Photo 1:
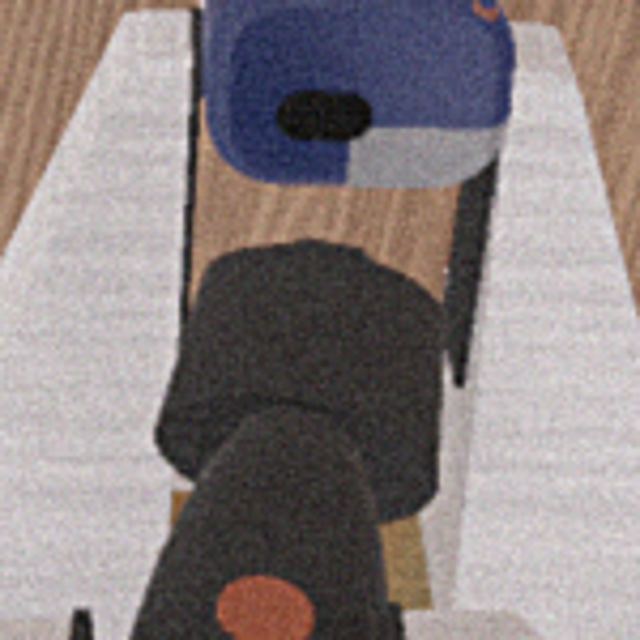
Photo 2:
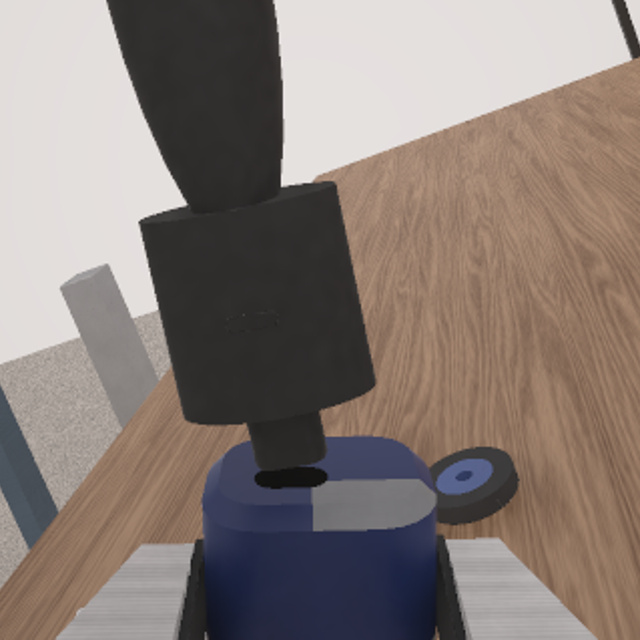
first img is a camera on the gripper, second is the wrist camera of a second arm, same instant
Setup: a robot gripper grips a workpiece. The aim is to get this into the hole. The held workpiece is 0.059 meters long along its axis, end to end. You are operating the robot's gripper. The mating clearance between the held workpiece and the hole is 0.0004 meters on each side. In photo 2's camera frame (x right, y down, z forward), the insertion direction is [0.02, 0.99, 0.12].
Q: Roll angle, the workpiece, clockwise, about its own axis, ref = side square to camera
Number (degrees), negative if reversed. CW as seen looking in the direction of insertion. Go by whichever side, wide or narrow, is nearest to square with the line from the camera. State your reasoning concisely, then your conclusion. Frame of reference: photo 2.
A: Across its tip, its midline runs from (256, 464) to (327, 453)
Square to the camera, that would run from (256, 468) to (327, 449)
So it's rolled about 11° clockwise
Final answer: 11
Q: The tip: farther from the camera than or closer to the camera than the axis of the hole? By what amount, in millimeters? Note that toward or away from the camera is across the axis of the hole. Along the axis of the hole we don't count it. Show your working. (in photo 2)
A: Photo 2: tip at (292, 458), hole at (291, 477)
Photo 1: tip at (330, 260), hole at (324, 116)
Let g be the gap along the axis, d the offset away from photo 2's camera, and s the offset to the right in photo 2
s ≈ 0.1 mm
In photo 2 it looks 1.4 mm out along the axis: 0.88 g + 0.47 d = 1.4
In photo 1 it looks 9.4 mm out along the axis: 0.45 g - 0.87 d + 0.18 s = 9.4
Solving: g = 5.8 mm, d = -7.8 mm
Final answer: Closer, 7.8 mm
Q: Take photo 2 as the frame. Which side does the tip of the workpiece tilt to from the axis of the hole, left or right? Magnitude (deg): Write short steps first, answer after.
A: Tip at (292, 458)
30 mm back along its center line: (213, 95)
If it were straight, that would be at (283, 87)
The difference has a component of 70.4 px left
At about 13.0 px/mm, that's 70.4 / 13.0 = 5.4 mm
Its rear end leans asin(5.4 / 30) = 10° that way, so its tip points right
Final answer: Right, 10°
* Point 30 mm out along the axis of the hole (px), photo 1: (374, 374)
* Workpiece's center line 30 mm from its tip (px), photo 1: (276, 563)
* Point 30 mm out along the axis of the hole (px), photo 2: (283, 150)
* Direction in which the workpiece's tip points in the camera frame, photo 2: [0.20, 0.97, 0.11]
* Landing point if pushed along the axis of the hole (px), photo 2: (293, 524)
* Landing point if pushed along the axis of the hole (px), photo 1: (322, 217)
